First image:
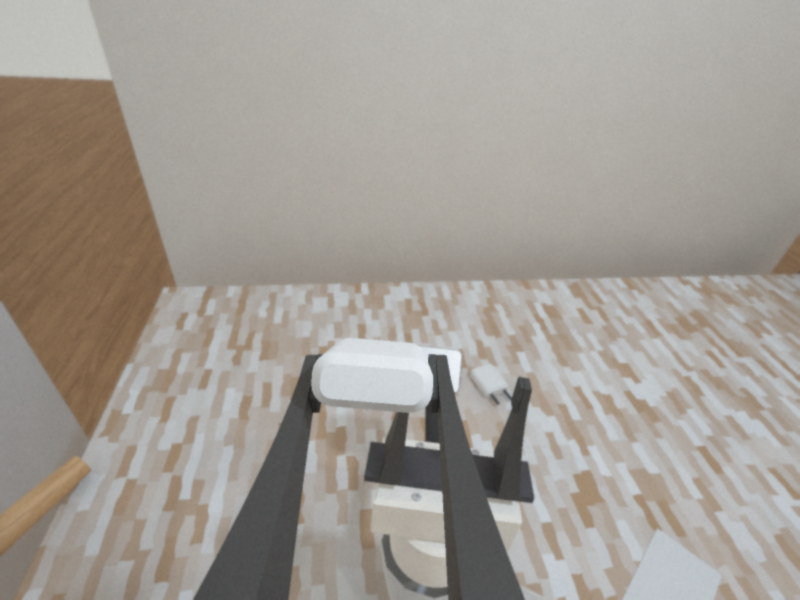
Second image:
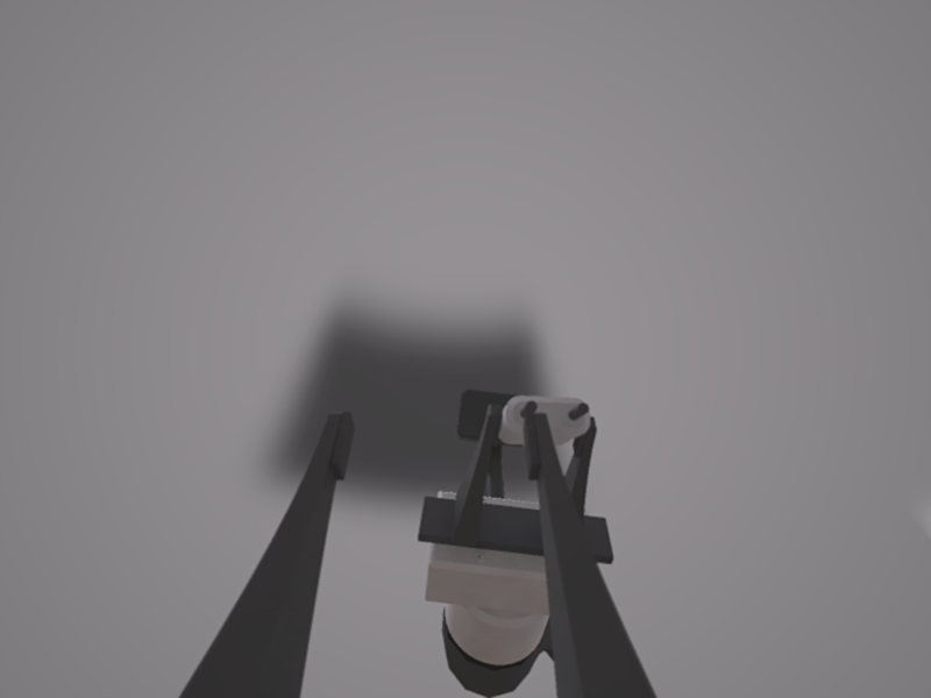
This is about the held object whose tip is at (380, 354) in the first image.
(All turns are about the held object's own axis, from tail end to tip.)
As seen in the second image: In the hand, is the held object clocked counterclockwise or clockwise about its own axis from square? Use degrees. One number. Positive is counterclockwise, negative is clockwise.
5
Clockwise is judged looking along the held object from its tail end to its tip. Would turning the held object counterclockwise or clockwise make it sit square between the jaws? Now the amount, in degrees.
Counterclockwise, 5 deg
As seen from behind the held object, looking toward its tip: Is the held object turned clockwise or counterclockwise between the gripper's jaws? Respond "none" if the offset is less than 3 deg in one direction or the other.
Clockwise
